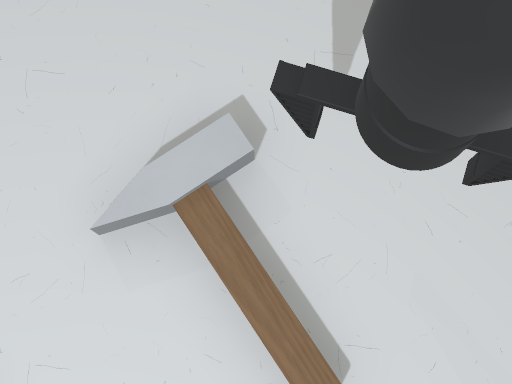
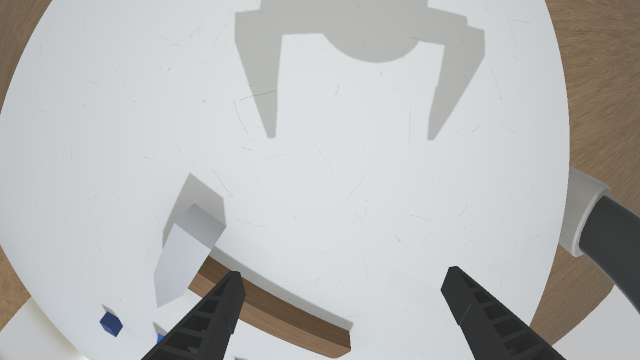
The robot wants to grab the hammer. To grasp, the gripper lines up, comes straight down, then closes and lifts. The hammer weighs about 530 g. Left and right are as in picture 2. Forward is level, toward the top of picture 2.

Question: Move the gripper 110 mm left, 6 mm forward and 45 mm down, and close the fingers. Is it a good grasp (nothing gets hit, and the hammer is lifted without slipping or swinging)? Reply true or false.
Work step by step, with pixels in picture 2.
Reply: Open fingertips: (120, 207) and (218, 214)
Their height above the table: 19 mm
Way in: clear.
The fingers overlap it by 8 mm from their tips.
They meet a corner or a slope.
That's too steep for friction to hold.
Answer: false

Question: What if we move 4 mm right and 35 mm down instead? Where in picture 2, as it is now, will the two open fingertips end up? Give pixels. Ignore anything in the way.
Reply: (269, 236) and (425, 234)

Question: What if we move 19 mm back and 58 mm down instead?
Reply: (272, 241) and (401, 240)

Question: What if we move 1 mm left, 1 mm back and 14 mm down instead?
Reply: (249, 264) and (430, 261)

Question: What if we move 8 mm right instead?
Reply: (261, 285) and (458, 276)

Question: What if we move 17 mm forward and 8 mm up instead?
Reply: (228, 264) and (464, 258)

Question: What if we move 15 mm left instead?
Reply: (209, 279) and (411, 282)
